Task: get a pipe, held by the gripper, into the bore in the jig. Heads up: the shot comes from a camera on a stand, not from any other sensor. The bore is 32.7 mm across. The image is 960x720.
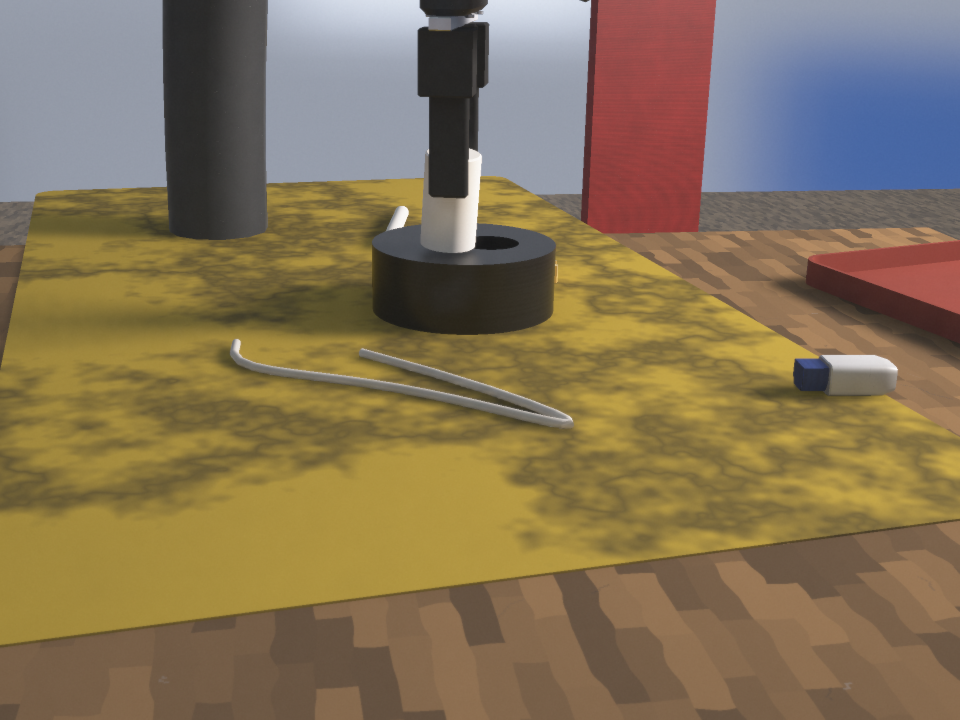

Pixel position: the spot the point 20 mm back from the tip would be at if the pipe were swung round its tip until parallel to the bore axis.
(448, 206)

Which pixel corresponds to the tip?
(447, 243)

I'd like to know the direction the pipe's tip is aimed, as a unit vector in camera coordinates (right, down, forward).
[-0.07, 0.91, 0.41]

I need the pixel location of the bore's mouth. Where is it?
(488, 242)

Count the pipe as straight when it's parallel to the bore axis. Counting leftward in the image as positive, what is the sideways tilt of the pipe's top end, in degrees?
-3°

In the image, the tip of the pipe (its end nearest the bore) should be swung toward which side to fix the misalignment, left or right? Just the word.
right

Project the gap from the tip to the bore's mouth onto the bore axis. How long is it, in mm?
3.1 mm

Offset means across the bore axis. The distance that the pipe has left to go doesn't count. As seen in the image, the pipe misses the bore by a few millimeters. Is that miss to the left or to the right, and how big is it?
To the left, 22.1 mm

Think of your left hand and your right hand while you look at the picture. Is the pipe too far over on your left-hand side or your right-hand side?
It's too far over on the left-hand side.

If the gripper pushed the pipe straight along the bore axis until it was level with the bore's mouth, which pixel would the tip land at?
(447, 249)

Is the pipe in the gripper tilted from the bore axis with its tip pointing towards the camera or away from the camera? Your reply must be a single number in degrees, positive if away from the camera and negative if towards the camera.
6

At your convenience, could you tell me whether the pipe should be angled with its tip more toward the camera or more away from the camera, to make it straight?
Toward

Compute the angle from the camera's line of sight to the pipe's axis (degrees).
71°

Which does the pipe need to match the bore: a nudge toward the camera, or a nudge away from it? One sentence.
It needs a nudge away from the camera.

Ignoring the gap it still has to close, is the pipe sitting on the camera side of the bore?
Yes
